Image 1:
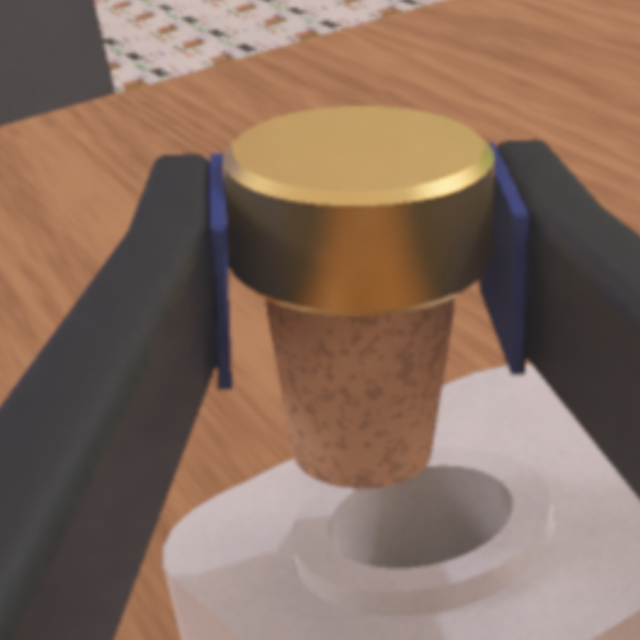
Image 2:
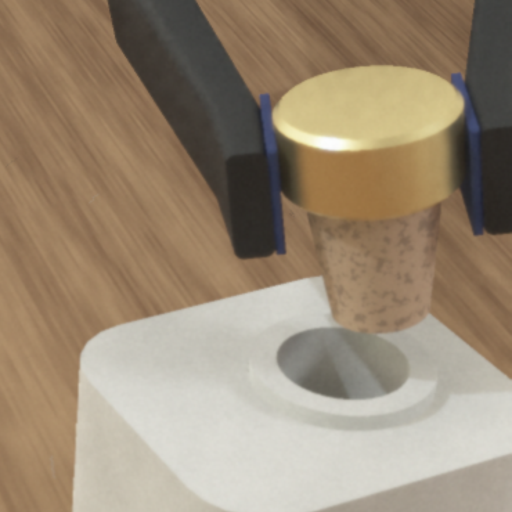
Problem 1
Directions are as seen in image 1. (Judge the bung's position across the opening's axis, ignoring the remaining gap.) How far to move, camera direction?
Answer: 1.1 mm away from the camera.
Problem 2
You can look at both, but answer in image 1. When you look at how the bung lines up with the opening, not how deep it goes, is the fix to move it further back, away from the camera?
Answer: Yes
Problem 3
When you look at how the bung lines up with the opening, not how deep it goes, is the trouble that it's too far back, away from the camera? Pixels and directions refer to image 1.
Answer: No
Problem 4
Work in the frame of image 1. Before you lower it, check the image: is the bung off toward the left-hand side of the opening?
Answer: Yes
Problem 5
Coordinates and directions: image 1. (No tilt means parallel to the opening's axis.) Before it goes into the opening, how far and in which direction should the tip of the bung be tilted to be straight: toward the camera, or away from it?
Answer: 2° toward the camera
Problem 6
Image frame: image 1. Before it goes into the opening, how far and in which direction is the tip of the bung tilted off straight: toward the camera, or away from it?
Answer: 2° away from the camera
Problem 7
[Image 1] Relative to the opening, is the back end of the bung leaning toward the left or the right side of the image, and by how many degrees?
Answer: Toward the right side, 9 degrees
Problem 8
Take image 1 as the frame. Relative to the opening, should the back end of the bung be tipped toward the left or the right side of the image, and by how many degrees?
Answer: Toward the left side, 9 degrees
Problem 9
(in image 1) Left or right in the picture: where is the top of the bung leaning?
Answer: Right
